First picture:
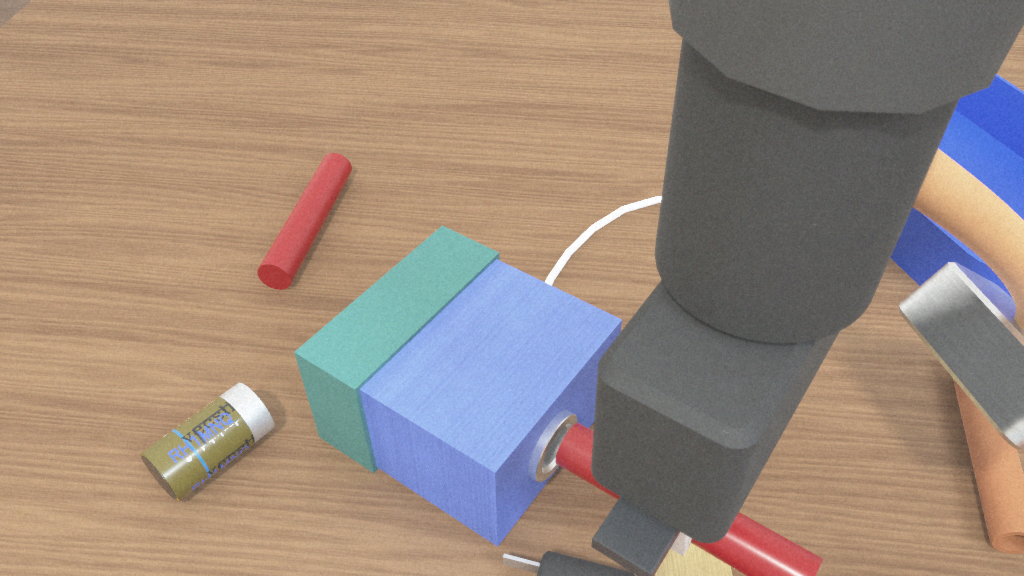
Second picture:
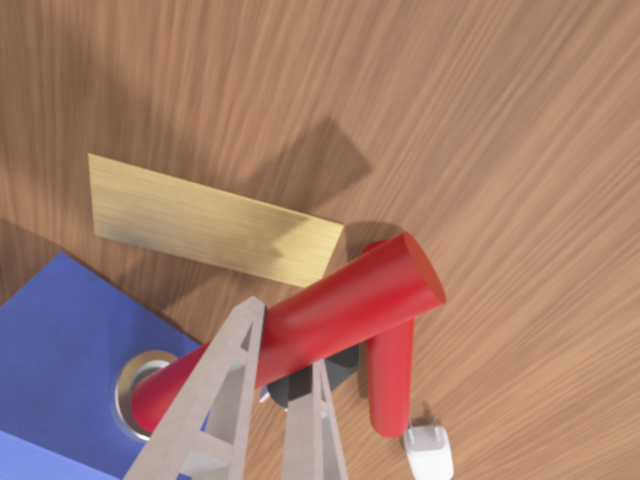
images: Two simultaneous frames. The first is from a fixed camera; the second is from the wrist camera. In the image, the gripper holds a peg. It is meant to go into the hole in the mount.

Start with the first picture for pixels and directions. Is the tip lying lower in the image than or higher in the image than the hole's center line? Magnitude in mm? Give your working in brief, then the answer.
Tip at [568, 443], hole at [557, 448]
Gap along the axis ≈ 4.0 mm
Pushed straight in, it lands at [559, 438]
Its miss has a component of 9.5 px toward the top of the picture
Scale that way ≈ 2.5 px/mm
Offset = 9.5 / 2.5 = 3.8 mm
Answer: 3.8 mm higher
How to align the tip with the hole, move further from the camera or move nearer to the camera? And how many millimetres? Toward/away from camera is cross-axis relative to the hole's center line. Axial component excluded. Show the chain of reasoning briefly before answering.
The first picture: tip at [568, 443], hole at [557, 448]
The second picture: tip at [157, 402], hole at [159, 391]
Let g be the gap along the axis, d the offset away from the first picture's camera, and s the offset downward in the first picture
s ≈ -3.8 mm
In the first picture it looks 2.6 mm out along the axis: 0.96 g + 0.28 d = 2.6
In the second picture it looks 2.7 mm across the axis (down is positive): -0.94 d + 0.35 s = 2.7
Solving: g = 4.0 mm, d = -4.3 mm
Answer: 4.3 mm further
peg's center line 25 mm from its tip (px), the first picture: [622, 474]
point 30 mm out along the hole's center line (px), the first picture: [621, 485]
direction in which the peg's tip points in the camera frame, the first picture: [-0.82, -0.41, 0.41]
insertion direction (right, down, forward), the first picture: [-0.82, -0.41, 0.41]
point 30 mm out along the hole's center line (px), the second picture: [216, 362]
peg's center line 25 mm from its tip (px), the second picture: [206, 377]
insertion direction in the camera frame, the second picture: [-0.79, 0.49, 0.38]
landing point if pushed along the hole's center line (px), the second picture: [150, 405]
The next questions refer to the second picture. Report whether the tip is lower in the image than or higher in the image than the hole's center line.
lower
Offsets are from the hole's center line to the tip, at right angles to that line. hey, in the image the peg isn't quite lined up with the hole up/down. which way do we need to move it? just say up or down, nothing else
up
